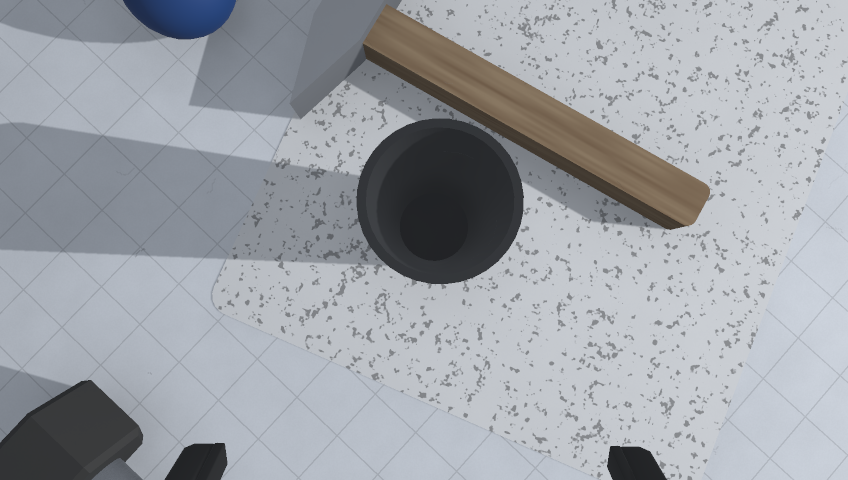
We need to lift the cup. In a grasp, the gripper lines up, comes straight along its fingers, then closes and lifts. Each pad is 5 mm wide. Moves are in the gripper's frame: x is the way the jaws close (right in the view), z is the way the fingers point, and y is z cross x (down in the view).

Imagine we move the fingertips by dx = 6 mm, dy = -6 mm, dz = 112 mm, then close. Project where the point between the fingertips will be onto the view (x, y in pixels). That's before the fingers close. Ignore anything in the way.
(435, 233)

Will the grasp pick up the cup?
Yes

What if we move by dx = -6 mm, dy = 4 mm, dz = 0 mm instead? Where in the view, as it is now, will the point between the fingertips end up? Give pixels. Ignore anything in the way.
(387, 470)

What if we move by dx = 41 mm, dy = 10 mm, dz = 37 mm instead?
(572, 388)
